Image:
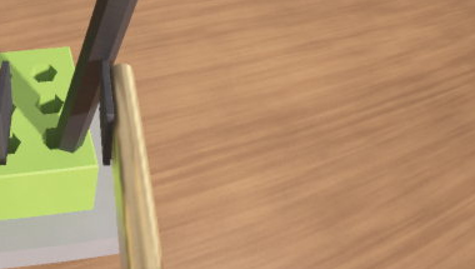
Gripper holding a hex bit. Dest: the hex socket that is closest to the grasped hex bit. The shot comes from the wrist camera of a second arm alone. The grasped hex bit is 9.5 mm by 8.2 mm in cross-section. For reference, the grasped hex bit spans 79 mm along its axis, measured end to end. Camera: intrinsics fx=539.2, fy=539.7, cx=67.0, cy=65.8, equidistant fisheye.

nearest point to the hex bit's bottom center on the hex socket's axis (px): (55,136)
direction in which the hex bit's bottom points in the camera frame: [-0.21, 0.70, 0.68]
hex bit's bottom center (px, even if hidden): (67,142)
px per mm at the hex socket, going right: 3.2

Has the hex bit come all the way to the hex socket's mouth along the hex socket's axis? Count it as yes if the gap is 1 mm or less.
yes
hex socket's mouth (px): (55,138)

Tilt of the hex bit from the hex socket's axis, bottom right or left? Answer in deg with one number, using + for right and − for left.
-11

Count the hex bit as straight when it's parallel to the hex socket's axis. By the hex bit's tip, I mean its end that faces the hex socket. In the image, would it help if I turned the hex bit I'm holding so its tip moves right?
Yes
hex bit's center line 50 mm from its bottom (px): (110,19)
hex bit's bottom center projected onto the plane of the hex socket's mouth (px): (67,144)

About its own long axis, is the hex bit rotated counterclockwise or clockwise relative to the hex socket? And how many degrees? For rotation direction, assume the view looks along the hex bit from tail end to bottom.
clockwise, 18°

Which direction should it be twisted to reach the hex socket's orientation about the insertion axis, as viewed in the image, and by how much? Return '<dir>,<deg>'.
counterclockwise,18

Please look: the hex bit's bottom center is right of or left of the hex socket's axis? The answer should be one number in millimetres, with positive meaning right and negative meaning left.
4

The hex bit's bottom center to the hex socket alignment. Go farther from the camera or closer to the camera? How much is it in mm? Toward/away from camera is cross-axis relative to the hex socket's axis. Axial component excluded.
farther, 2 mm

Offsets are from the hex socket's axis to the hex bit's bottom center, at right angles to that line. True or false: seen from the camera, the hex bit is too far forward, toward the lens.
True
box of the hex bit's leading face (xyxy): [55, 132, 79, 152]

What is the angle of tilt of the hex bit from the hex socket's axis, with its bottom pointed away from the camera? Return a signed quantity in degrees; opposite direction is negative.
-1
